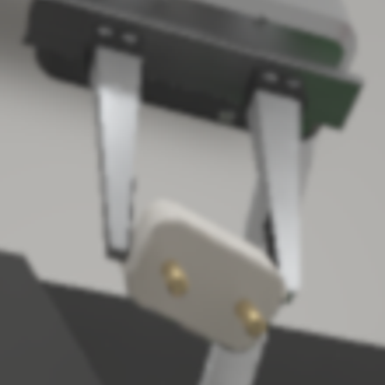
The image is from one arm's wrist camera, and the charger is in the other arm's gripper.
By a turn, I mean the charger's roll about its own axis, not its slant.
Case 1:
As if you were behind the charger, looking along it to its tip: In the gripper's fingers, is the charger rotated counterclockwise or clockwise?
counterclockwise
